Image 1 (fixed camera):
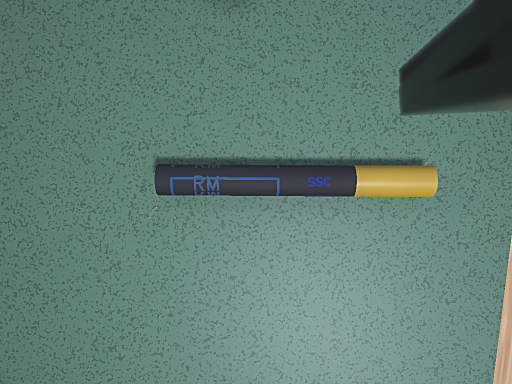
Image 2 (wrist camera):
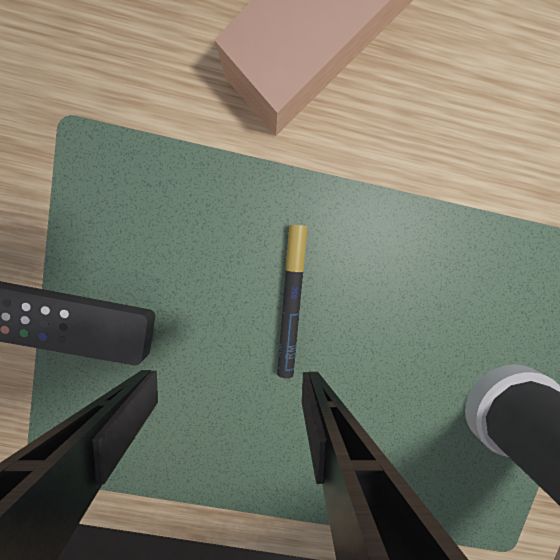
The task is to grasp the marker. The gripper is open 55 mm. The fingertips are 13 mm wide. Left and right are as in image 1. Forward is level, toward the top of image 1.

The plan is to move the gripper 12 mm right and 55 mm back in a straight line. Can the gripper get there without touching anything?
Yes.
